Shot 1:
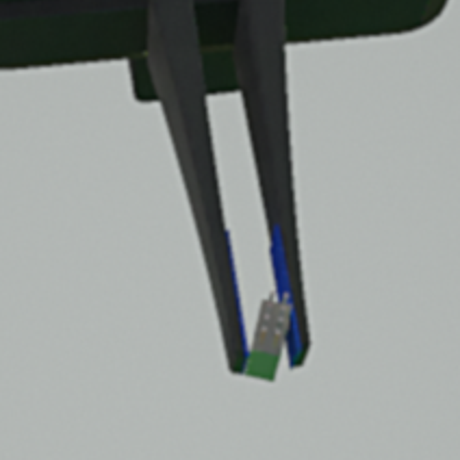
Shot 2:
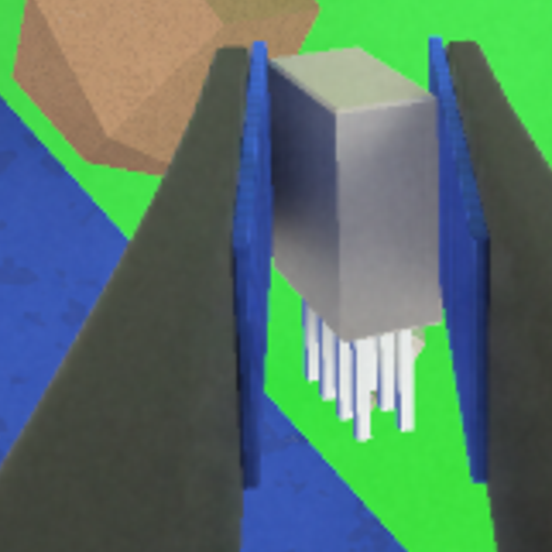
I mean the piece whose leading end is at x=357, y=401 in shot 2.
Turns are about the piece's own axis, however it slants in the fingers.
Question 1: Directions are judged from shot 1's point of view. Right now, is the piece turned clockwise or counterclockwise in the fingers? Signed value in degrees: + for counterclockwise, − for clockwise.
-21
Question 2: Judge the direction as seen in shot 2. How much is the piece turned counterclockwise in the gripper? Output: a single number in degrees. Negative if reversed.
21
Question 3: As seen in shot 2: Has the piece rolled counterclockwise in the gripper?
Yes
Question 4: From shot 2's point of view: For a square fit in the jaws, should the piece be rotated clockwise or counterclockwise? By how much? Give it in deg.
Clockwise, 21°
